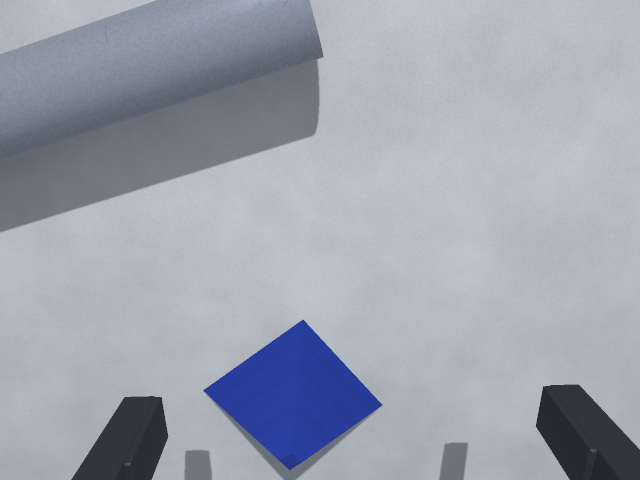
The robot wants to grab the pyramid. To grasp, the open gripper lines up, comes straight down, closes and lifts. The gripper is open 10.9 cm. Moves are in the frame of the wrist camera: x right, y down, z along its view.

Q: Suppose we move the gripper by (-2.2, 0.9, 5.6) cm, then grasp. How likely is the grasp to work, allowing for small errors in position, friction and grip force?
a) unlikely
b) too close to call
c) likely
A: a

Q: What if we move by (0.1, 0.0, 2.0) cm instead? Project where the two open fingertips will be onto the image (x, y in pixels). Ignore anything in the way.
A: (189, 392) and (513, 383)

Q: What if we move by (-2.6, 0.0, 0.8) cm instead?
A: (90, 406) and (441, 396)
